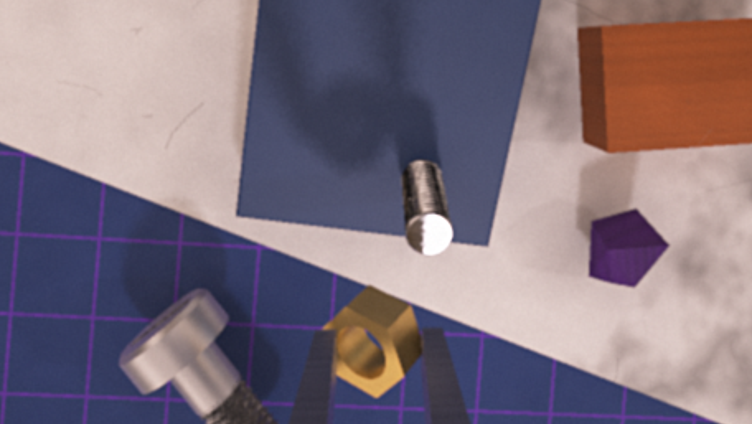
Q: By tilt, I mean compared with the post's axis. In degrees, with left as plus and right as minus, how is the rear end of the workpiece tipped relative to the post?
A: +32°
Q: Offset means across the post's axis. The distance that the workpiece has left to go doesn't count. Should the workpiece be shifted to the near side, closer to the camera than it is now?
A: Yes
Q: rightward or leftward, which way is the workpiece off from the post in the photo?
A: leftward
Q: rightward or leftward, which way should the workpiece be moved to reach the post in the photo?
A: rightward
